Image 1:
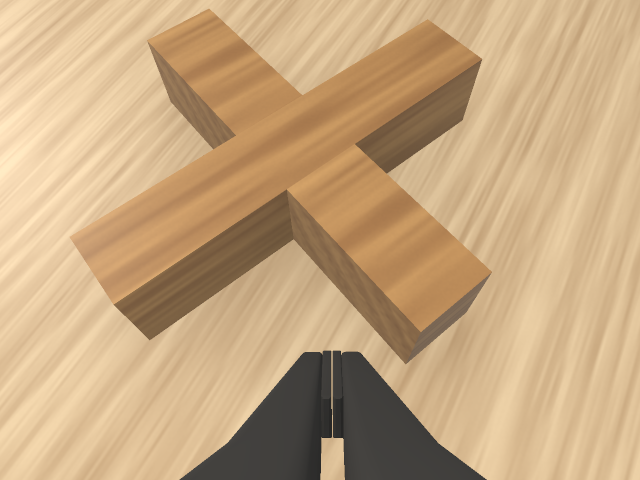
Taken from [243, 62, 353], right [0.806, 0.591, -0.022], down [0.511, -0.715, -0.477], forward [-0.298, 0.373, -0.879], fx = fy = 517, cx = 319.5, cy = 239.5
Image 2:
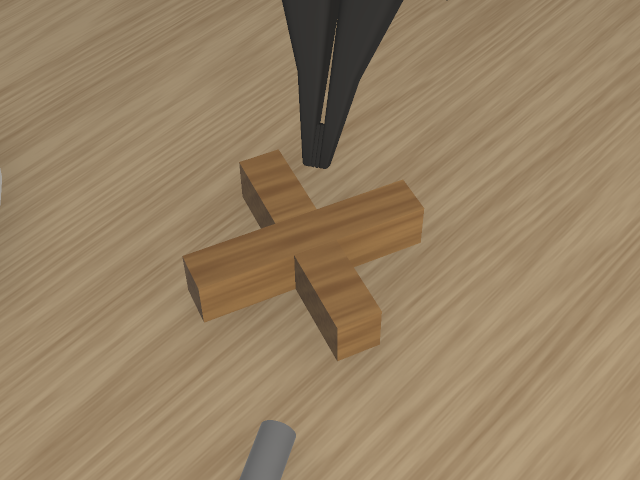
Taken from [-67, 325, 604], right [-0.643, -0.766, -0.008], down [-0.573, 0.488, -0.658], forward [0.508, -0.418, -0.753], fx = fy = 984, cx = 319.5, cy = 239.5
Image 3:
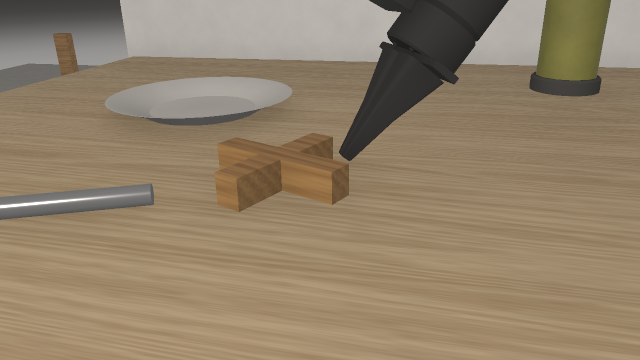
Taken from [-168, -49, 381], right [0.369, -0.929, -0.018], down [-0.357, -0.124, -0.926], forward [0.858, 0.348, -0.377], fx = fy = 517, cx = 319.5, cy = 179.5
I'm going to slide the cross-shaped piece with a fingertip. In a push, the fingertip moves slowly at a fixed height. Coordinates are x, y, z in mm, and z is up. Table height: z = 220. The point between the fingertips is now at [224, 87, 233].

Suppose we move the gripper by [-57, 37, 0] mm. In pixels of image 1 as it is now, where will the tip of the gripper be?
[248, 151]

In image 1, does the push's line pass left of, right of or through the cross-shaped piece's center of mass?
Left of it

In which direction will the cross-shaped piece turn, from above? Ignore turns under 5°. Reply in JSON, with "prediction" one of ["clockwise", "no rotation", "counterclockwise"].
{"prediction": "clockwise"}

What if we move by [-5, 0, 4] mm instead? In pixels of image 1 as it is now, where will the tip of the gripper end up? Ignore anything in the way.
[315, 351]
